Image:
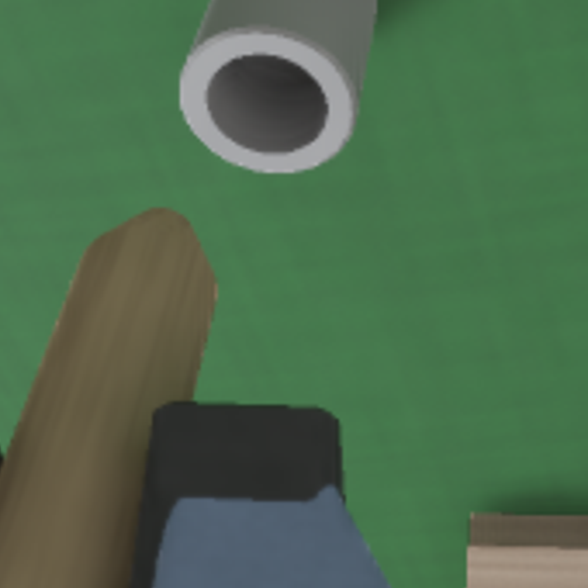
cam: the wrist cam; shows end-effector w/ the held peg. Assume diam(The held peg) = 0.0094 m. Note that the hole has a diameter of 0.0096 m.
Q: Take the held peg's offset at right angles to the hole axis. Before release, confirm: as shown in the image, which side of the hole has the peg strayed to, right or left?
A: Left

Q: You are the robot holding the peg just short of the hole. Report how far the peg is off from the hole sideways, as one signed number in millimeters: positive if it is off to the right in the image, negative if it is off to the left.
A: -4.3 mm

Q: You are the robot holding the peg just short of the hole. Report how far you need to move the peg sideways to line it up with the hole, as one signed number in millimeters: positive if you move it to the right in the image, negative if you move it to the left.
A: +4.3 mm

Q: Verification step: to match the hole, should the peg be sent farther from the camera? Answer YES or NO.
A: NO

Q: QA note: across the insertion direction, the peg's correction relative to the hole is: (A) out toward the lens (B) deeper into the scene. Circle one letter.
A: A

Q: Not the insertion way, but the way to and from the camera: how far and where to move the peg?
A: 2.7 mm closer to the camera

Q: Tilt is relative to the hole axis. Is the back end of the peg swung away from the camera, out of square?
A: No

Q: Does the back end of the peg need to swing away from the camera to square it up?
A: Yes

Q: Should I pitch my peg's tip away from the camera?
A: No.
